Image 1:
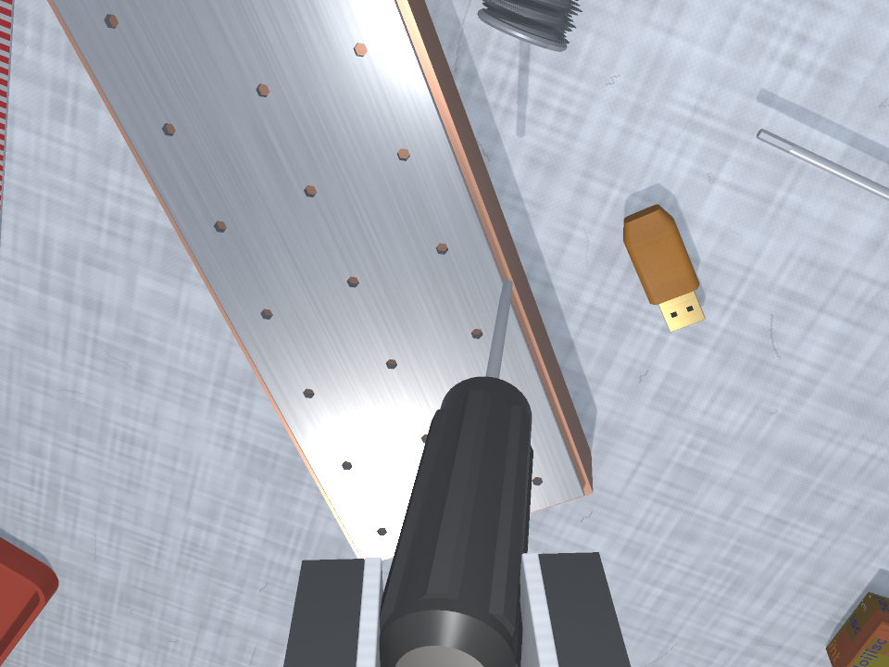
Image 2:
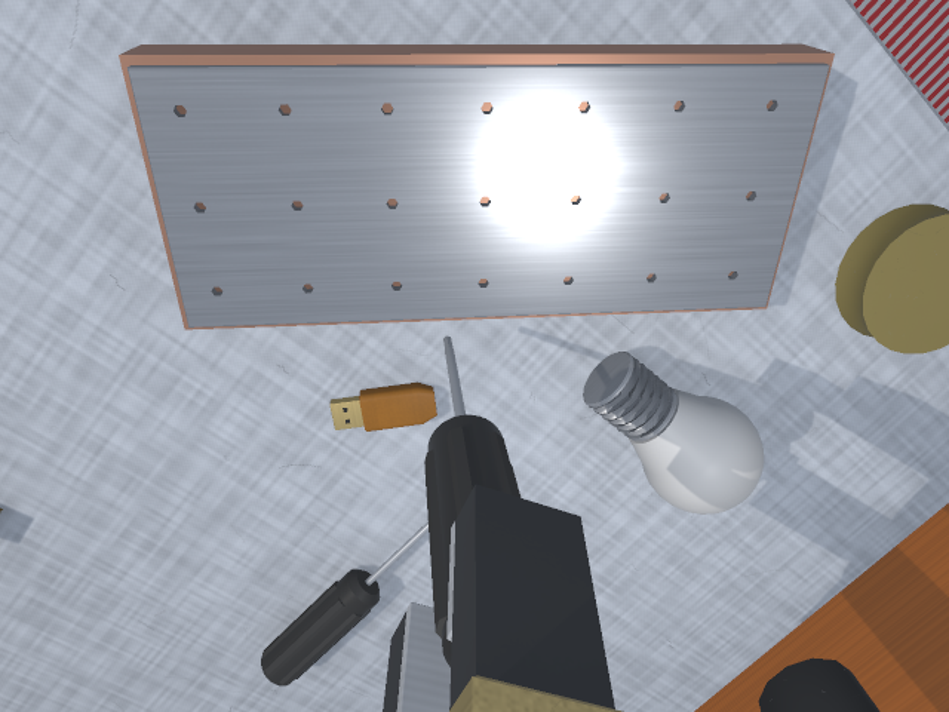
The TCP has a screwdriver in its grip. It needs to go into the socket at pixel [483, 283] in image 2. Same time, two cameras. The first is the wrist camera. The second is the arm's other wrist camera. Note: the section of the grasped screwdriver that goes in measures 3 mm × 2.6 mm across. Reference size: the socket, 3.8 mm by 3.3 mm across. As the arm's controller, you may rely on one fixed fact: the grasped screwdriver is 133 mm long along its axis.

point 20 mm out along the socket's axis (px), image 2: (490, 311)
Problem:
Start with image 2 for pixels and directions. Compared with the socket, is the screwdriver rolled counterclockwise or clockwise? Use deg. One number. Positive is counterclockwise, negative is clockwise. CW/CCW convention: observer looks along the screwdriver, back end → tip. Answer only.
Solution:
-22
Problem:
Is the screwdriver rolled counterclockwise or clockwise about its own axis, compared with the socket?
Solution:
clockwise
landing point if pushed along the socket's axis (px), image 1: (505, 270)
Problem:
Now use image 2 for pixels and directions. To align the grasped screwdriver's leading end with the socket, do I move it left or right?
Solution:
right
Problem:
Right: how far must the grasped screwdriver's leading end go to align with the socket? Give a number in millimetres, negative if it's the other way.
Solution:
+15
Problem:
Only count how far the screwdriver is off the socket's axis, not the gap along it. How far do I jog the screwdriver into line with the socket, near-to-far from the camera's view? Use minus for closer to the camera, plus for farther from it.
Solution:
-13 mm
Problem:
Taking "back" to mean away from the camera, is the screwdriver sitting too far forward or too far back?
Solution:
too far back
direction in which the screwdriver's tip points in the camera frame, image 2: [-0.10, -0.40, 0.91]
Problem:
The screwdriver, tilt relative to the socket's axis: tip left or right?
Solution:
left
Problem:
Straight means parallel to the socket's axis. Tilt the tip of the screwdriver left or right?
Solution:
Right
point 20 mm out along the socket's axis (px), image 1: (441, 271)
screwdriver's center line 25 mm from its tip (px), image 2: (452, 371)
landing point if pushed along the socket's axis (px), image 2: (445, 323)
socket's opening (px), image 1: (442, 248)
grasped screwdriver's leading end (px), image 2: (447, 339)
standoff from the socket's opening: 11 mm
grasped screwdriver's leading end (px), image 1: (507, 283)
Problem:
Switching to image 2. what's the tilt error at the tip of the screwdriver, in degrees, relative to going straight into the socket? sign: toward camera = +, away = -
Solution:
-8°
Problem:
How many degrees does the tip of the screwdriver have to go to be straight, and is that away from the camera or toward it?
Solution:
8°, toward the camera
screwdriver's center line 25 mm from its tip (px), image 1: (501, 321)
